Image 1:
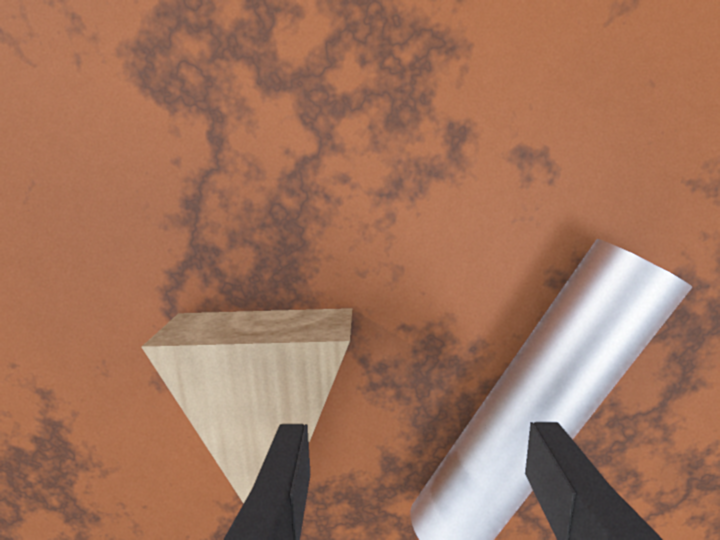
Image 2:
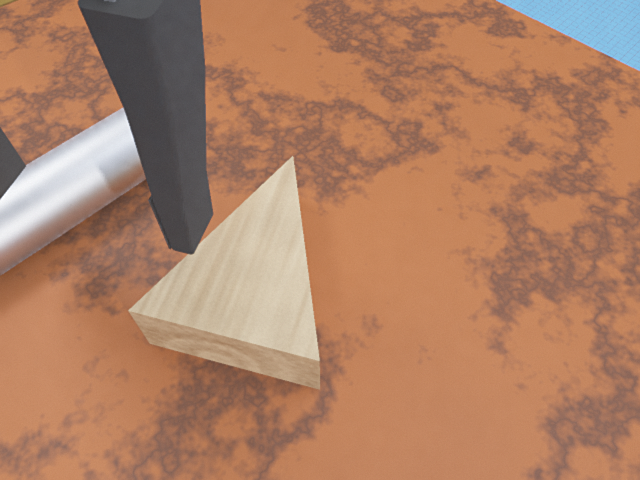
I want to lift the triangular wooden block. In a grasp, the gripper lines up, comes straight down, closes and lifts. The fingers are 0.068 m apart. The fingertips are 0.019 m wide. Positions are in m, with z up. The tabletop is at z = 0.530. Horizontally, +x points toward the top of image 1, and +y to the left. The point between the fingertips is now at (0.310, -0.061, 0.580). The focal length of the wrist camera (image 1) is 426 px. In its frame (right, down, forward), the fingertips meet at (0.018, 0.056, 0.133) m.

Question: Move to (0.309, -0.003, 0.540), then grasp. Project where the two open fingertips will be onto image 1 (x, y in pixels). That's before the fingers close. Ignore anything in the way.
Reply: (179, 382) and (346, 381)

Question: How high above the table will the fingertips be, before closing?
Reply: 0.010 m

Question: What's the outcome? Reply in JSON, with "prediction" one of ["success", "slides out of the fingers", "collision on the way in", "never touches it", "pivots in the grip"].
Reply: {"prediction": "success"}

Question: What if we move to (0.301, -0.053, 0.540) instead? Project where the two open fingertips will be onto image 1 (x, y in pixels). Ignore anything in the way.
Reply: (302, 399) and (467, 398)

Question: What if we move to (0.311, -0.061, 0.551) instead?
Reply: (318, 394) and (499, 393)

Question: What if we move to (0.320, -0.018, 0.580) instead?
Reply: (169, 420) and (389, 418)

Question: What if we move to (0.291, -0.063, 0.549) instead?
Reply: (326, 435) and (499, 433)
